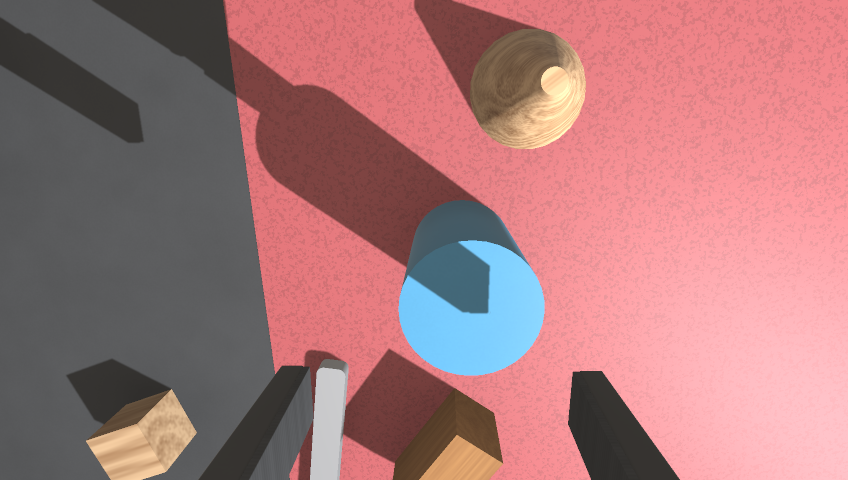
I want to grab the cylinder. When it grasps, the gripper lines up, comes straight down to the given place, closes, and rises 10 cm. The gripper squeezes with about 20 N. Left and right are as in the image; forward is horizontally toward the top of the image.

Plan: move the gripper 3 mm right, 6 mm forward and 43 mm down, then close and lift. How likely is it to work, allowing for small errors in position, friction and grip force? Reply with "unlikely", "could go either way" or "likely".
likely
